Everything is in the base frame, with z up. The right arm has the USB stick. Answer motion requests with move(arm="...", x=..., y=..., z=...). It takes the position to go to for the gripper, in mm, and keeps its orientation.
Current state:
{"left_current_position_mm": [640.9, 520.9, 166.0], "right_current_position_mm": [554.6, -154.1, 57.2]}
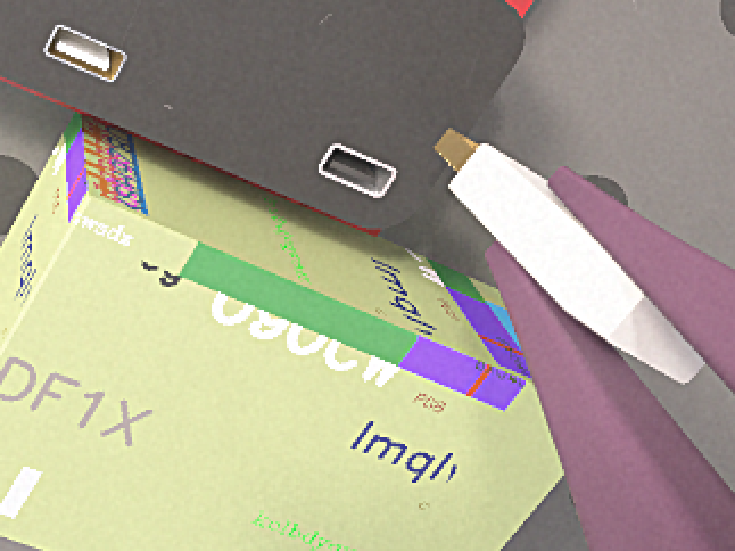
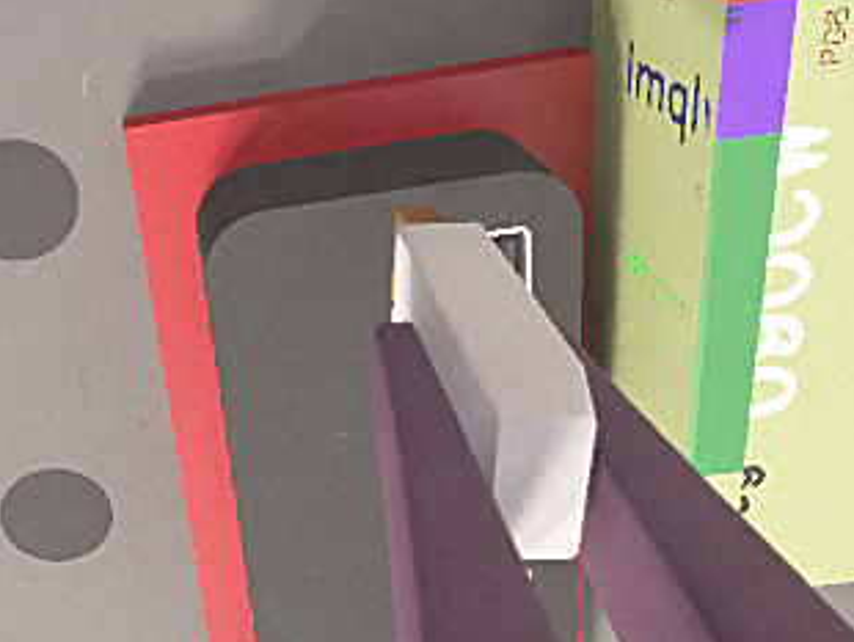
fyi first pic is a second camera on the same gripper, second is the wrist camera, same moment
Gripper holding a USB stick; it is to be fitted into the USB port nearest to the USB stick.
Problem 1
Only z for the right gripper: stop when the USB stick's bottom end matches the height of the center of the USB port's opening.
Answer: move(arm="right", x=554.6, y=-154.1, z=47.9)
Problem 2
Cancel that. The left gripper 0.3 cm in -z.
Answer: move(arm="left", x=640.9, y=520.9, z=163.0)
